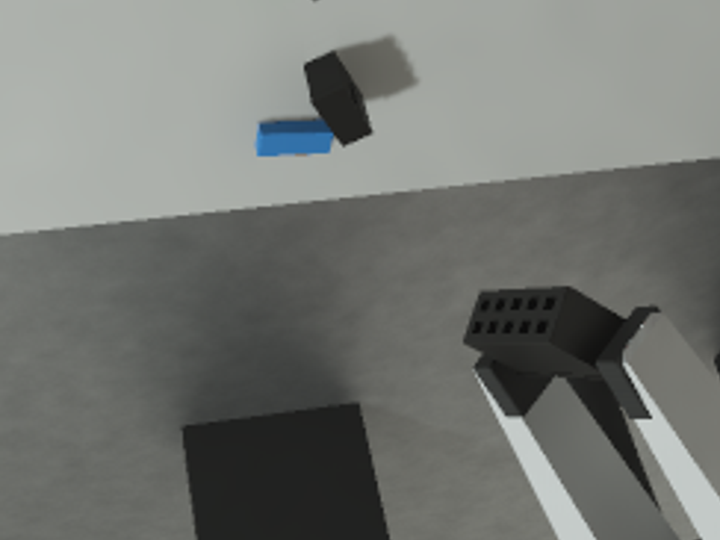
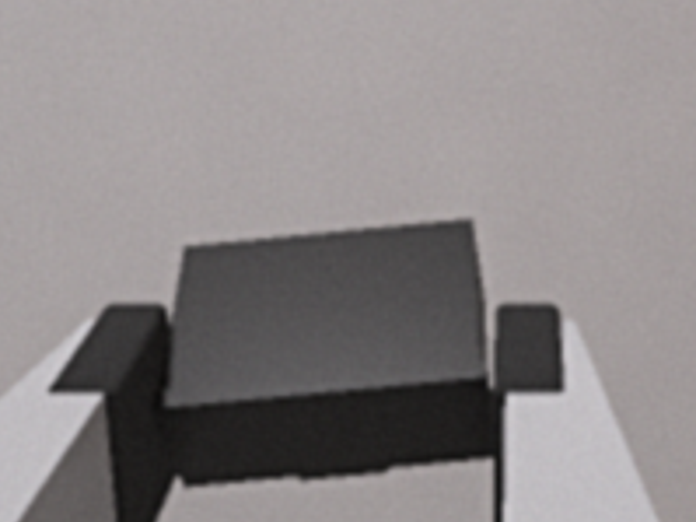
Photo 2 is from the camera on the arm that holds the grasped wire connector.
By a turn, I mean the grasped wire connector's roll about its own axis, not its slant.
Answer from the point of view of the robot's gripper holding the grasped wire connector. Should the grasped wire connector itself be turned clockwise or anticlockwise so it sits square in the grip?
clockwise

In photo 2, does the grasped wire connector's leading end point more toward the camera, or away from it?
away

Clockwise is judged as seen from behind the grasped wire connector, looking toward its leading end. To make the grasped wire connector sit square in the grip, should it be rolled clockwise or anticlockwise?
clockwise

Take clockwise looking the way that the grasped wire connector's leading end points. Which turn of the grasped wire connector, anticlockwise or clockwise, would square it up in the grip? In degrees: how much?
clockwise, 5°

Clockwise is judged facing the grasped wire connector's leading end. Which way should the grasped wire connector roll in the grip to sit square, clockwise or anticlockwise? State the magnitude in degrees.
anticlockwise, 5°
